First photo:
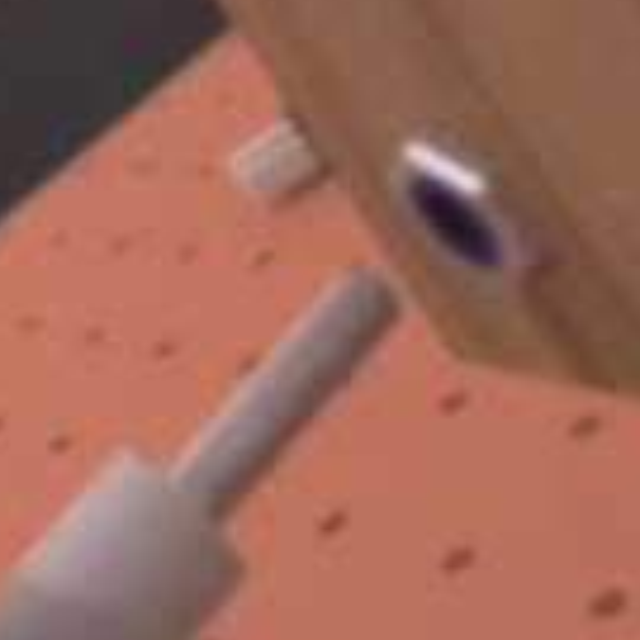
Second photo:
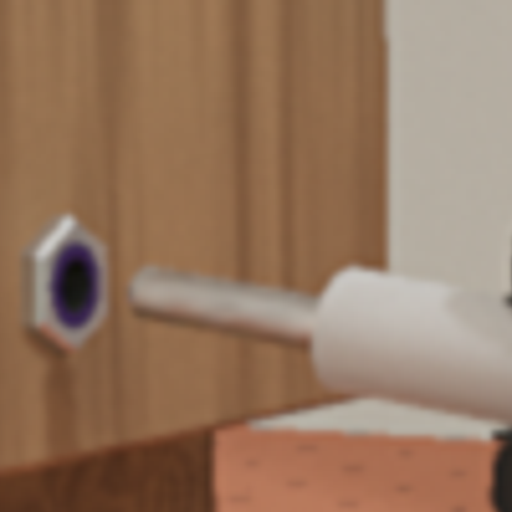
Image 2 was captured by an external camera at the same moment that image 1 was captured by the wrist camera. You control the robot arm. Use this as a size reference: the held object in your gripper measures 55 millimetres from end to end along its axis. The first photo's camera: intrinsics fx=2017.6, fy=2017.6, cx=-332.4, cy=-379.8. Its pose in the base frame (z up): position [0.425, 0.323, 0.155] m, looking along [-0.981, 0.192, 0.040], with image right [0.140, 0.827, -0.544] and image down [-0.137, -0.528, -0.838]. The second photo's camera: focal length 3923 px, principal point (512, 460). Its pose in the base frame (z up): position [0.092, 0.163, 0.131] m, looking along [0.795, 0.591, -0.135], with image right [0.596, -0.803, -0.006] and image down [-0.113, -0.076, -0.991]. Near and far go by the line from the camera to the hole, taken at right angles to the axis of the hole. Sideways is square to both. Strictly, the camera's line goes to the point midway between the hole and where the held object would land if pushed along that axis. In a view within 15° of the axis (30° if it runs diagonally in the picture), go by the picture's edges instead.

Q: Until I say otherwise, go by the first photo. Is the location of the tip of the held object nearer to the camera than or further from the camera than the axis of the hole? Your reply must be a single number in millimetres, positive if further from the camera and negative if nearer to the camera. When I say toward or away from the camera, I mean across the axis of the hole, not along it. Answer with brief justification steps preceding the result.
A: The first photo: tip at (378, 285), hole at (454, 222)
The second photo: tip at (139, 291), hole at (75, 285)
Let g be the gap along the axis, d the offset away from the first photo's camera, and s the offset downward in the first photo
s ≈ -0.2 mm
In the first photo it looks 5.8 mm out along the axis: 0.9 g + 0.44 d = 5.8
In the second photo it looks 4.7 mm out along the axis: 0.82 g - 0.49 d + 0.3 s = 4.7
Solving: g = 6.2 mm, d = 0.6 mm
Answer: 0.6

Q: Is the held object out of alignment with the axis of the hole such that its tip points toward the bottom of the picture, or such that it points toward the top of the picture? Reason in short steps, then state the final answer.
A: Tip at (378, 285)
20 mm back along its center line: (157, 541)
If it were straight, that would be at (132, 506)
The difference has a component of 43.4 px toward the bottom of the picture
At about 20.14 px/mm, that's 43.4 / 20.14 = 2.2 mm
Its rear end leans asin(2.2 / 20) = 6° that way, so its tip points toward the top of the picture
Answer: Up

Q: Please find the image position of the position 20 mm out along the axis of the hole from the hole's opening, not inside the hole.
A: (215, 436)

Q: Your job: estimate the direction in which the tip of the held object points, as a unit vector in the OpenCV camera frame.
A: [0.73, -0.60, 0.33]

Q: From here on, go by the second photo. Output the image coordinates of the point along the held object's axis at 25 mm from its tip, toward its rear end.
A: (428, 346)

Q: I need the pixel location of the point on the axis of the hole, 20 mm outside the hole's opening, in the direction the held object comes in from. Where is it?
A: (302, 296)

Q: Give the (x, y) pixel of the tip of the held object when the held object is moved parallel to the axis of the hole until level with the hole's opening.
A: (71, 287)

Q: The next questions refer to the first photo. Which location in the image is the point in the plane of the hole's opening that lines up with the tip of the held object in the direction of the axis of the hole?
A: (449, 223)
